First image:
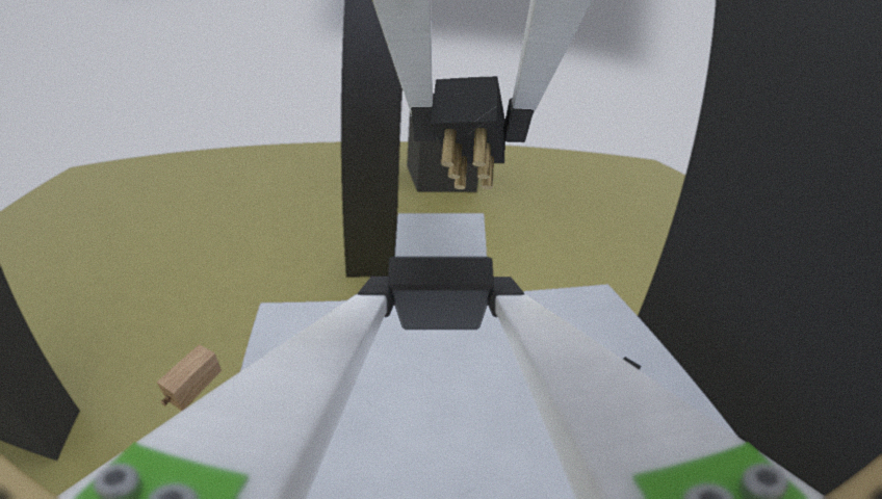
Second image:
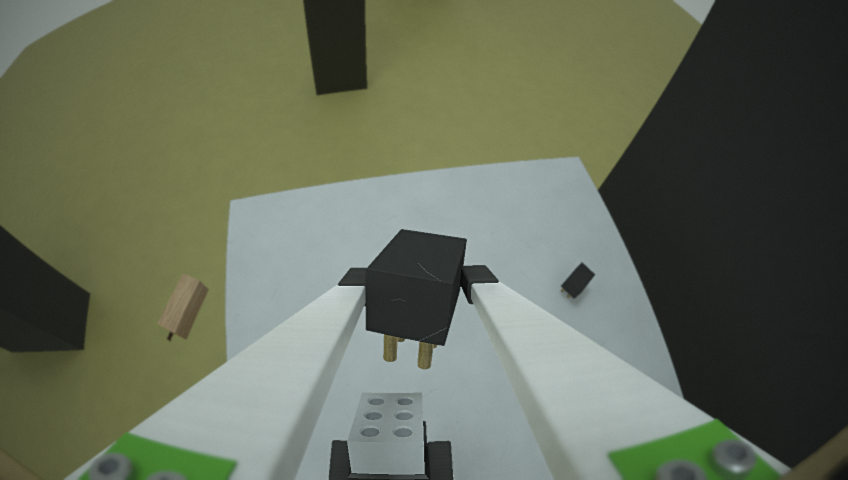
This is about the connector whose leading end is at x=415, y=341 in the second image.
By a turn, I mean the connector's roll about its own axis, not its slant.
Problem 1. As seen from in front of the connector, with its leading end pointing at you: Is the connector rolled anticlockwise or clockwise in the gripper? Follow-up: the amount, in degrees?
anticlockwise, 14°

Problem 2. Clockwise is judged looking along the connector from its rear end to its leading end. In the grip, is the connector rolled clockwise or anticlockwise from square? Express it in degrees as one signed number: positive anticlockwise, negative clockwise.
-14
